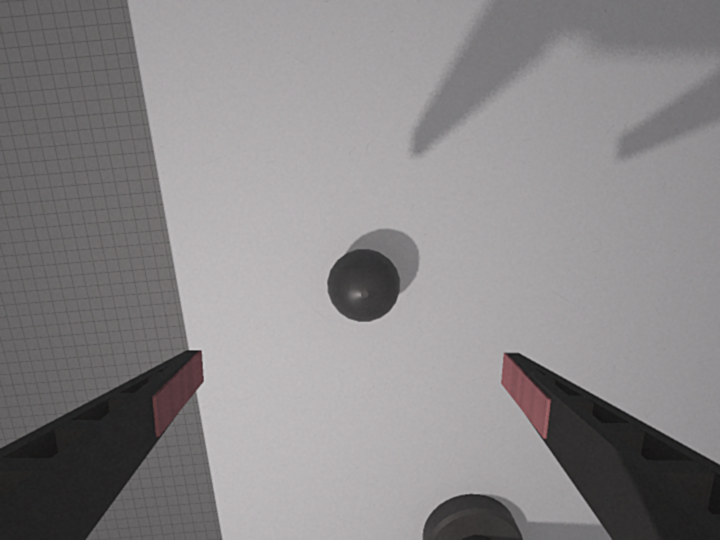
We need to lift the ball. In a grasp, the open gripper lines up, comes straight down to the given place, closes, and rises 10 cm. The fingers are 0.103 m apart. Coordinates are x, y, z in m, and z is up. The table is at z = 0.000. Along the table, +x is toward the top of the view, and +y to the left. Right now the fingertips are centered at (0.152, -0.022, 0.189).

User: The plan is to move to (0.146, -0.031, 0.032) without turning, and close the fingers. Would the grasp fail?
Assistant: No.

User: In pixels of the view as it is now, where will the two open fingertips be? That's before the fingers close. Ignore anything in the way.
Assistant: (297, 282) and (435, 283)
